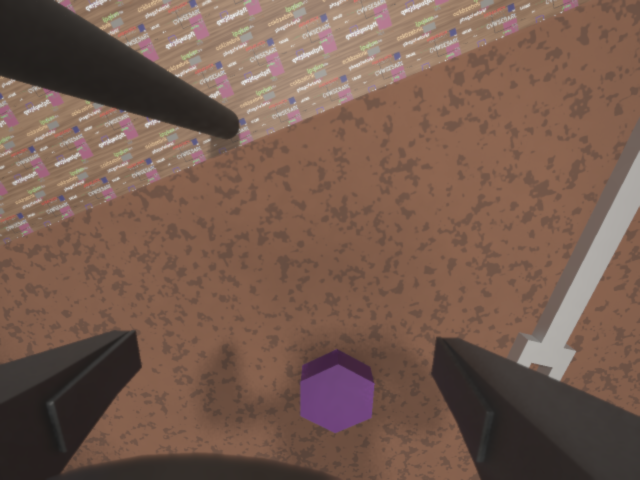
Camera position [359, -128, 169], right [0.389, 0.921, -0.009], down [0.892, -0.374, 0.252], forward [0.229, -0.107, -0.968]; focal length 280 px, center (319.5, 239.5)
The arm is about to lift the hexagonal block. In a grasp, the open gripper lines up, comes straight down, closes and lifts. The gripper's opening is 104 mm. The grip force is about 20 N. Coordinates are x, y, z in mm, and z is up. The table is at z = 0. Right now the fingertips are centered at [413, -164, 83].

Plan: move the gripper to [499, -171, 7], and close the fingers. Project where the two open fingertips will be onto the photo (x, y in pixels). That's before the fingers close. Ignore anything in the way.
[267, 382] and [418, 385]

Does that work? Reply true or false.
true

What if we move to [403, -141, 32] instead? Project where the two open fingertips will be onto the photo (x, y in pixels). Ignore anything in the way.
[231, 256] and [432, 260]
